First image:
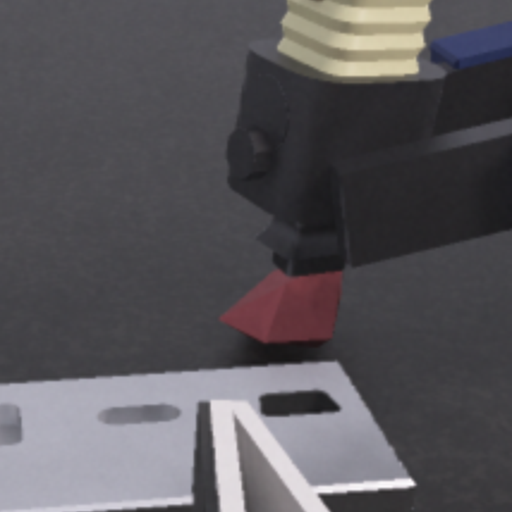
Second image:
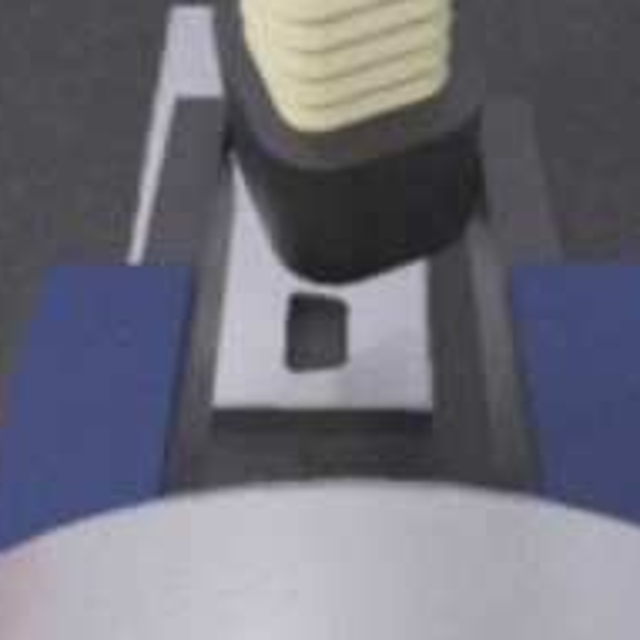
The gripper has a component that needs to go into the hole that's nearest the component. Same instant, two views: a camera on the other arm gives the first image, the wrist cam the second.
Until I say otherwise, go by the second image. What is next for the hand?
Tilt the component's back end 3° right and 7° to the far side, pivoting on its lower end. Twist it 22° clockwise, as seen from its back end. Move the component 0.0063 m left and 0.0018 m to the far side. Then guide it straight in.
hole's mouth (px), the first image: (297, 403)
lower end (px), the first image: (305, 266)
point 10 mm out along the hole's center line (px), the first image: (299, 364)
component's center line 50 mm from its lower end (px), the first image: (351, 38)
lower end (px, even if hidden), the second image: (353, 233)
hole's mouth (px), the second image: (317, 331)
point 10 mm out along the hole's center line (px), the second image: (316, 299)
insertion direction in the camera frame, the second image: [-0.02, 0.67, 0.75]
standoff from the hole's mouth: 0.0311 m
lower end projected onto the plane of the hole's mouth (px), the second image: (350, 339)
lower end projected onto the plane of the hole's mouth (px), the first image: (298, 390)

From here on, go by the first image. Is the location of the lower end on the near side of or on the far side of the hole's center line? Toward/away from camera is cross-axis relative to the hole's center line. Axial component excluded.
far side

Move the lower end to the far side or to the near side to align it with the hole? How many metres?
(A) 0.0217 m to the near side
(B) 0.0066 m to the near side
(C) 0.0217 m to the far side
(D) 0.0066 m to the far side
B
